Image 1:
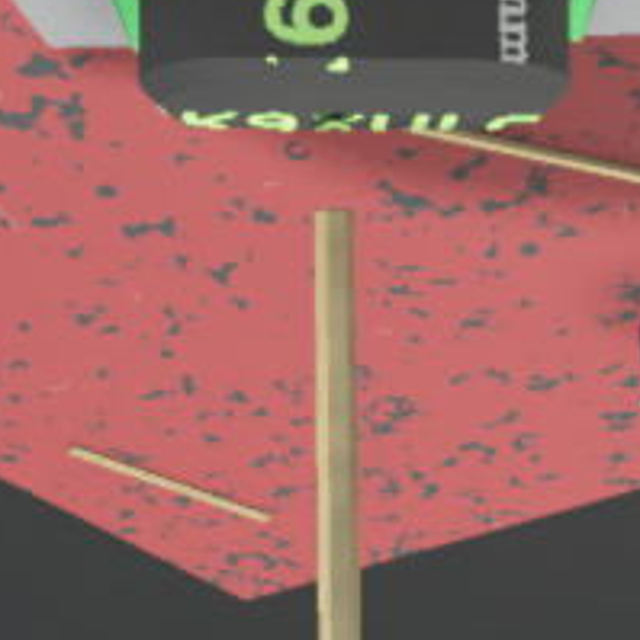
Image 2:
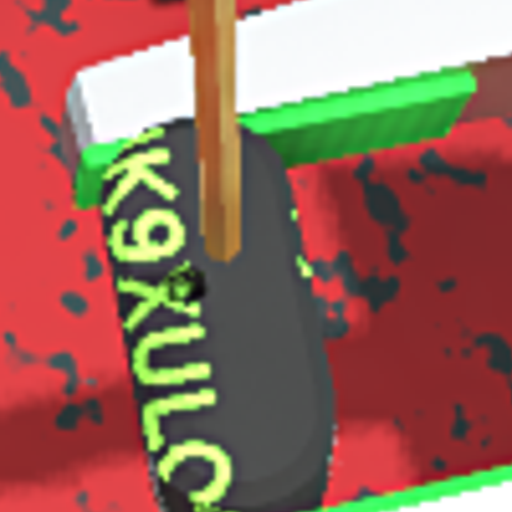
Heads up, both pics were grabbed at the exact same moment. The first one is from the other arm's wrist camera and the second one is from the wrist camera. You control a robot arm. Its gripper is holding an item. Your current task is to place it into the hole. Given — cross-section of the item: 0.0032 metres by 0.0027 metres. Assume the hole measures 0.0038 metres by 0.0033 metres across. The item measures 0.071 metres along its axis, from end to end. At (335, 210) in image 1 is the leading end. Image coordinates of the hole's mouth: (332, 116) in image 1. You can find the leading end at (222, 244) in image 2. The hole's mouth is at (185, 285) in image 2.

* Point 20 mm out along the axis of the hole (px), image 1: (334, 364)
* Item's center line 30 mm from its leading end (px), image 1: (339, 595)
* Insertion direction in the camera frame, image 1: [-0.01, -1.00, 0.04]
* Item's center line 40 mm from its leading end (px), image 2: (212, 20)
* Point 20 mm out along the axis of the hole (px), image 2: (177, 197)
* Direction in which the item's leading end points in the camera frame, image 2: [0.02, 0.17, 0.98]
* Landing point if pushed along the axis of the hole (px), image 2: (224, 278)
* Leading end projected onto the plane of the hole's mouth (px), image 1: (334, 106)

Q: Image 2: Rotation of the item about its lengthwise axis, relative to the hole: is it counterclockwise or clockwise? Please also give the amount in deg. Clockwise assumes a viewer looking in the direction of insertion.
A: Unclear from this view: probably between 16 degrees clockwise and 15 degrees counterclockwise. A closer look or another angle would help.

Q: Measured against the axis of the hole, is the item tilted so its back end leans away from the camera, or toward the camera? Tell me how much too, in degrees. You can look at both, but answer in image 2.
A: 0 degrees

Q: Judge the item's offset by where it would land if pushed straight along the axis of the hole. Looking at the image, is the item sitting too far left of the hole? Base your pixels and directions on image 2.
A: No

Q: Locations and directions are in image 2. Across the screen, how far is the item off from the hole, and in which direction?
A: 3.1 mm to the right

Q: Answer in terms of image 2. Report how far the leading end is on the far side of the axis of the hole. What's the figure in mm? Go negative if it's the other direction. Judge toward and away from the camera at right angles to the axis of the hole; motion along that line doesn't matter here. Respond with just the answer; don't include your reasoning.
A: 0.4
